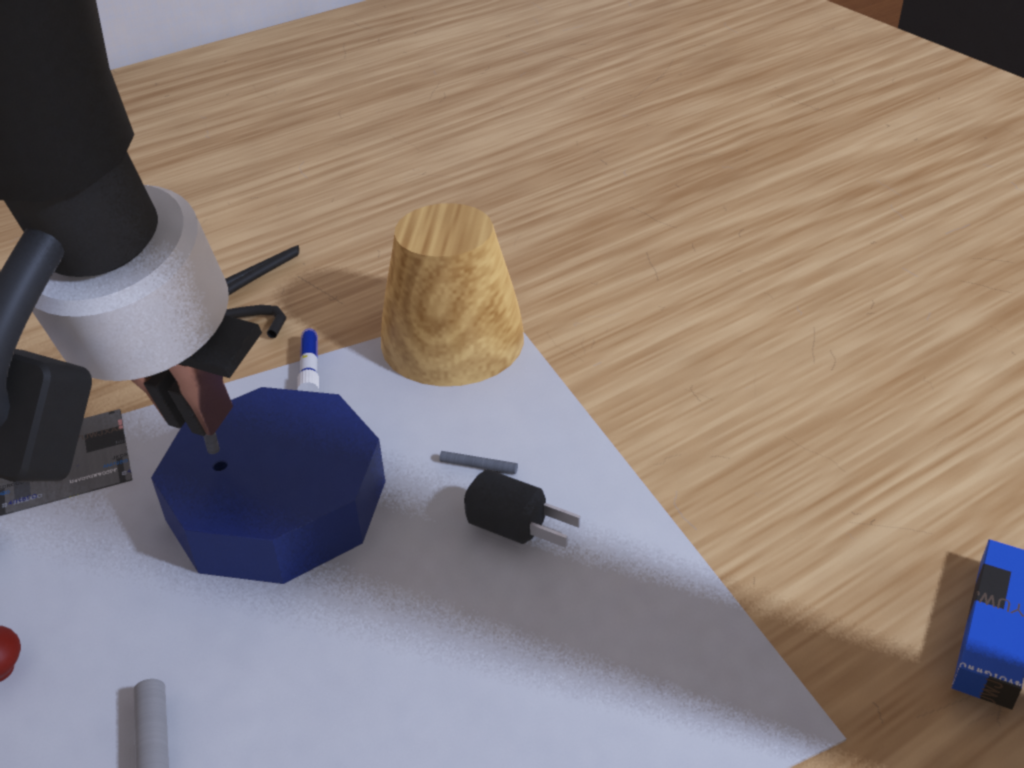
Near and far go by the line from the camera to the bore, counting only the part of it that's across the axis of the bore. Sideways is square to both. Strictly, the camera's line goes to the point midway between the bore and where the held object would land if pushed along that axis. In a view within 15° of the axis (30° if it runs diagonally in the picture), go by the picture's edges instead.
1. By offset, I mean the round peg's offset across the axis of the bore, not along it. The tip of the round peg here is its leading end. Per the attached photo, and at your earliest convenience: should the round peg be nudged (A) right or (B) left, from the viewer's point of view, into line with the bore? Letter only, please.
A
